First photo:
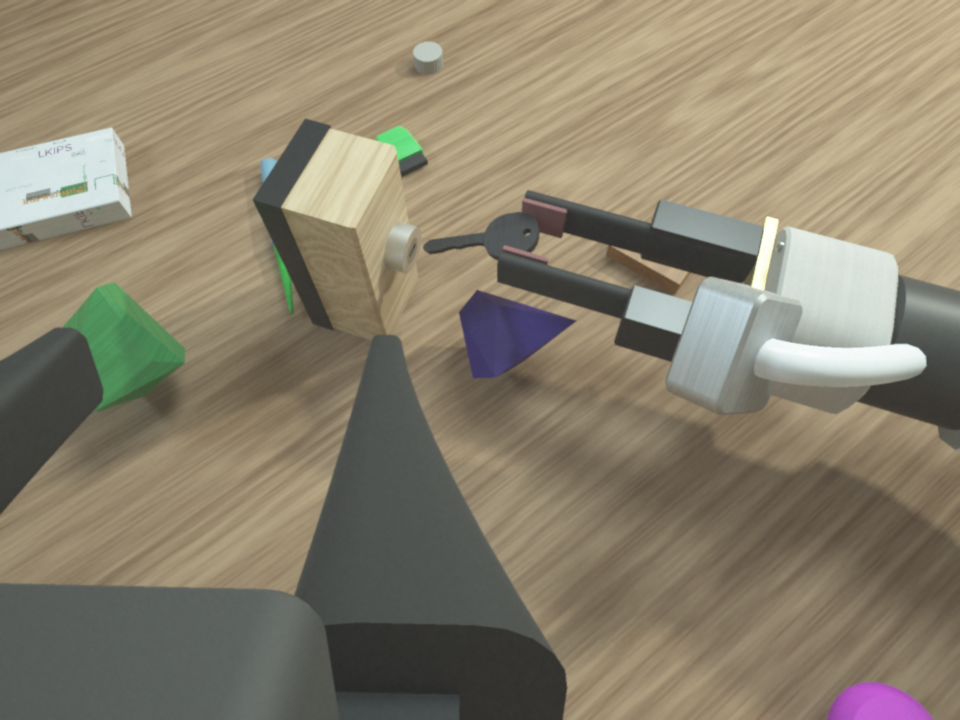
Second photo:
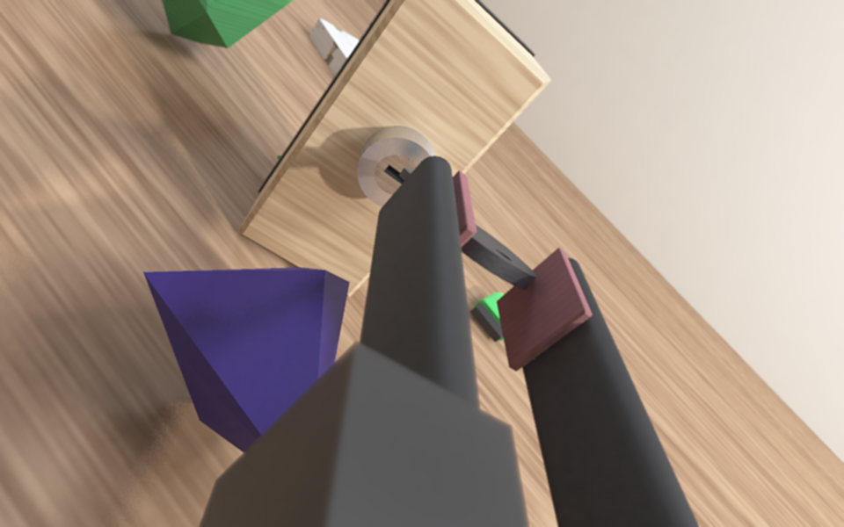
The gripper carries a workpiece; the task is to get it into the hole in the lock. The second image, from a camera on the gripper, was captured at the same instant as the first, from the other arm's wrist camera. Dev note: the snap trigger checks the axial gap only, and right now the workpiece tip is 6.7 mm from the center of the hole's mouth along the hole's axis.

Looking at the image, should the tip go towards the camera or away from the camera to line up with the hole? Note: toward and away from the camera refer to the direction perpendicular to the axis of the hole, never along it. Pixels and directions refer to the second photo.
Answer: away
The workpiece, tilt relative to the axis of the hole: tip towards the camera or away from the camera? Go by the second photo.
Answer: away
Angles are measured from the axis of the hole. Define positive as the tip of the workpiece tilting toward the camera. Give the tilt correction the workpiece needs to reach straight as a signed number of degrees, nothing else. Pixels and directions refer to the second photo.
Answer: 6
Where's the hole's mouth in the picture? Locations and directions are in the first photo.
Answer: (412, 250)
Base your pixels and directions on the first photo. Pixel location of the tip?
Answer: (424, 247)
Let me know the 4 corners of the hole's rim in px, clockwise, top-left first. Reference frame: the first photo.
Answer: (415, 242), (415, 246), (409, 258), (408, 255)
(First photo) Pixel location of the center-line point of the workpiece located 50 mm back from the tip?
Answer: (523, 234)
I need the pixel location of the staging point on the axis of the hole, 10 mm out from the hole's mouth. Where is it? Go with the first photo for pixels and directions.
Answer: (430, 256)
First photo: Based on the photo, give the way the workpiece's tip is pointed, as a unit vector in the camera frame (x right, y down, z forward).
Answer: [-0.95, 0.07, 0.29]
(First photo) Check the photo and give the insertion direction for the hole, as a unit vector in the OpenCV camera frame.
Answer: [-0.94, -0.30, 0.16]
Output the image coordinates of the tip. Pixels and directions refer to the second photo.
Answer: (406, 173)
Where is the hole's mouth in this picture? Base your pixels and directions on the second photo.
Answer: (396, 175)
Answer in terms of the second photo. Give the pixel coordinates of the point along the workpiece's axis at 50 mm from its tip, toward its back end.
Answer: (493, 256)
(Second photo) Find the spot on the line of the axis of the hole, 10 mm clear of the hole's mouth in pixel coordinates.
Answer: (395, 190)
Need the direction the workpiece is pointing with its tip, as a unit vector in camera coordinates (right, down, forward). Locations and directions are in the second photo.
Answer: [-0.38, -0.49, 0.78]
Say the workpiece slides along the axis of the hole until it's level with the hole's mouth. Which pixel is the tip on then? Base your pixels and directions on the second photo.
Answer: (407, 163)
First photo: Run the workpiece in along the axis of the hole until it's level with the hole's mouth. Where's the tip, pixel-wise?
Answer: (411, 244)
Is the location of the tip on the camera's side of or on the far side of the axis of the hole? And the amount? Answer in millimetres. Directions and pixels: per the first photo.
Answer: camera's side, 4.1 mm
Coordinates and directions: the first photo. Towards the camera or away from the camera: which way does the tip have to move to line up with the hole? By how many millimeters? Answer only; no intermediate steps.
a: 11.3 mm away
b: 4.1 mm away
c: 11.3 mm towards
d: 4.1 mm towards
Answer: b
